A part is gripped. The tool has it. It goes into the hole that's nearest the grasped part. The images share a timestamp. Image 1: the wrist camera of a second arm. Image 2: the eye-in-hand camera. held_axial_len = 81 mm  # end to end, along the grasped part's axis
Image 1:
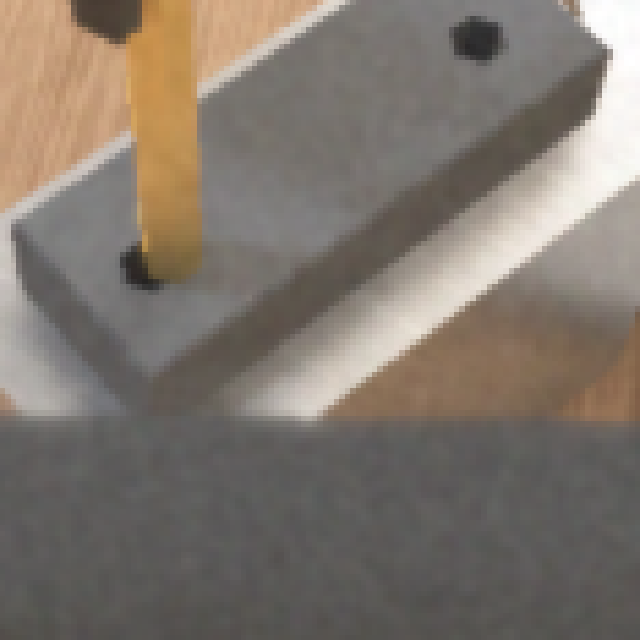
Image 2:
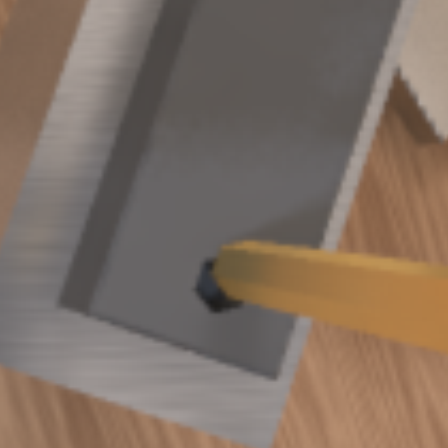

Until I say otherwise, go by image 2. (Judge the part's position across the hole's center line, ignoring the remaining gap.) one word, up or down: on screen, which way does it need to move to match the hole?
down

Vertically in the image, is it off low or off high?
High

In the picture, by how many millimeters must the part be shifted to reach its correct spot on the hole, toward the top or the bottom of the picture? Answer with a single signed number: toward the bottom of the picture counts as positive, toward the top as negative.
+2.6 mm

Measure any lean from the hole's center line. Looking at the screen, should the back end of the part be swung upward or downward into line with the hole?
upward

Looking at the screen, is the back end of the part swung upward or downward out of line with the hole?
downward

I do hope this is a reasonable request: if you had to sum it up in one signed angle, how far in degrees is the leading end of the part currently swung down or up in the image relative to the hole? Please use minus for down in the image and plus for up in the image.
+2°

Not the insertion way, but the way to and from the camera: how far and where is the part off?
1.9 mm too far from the camera
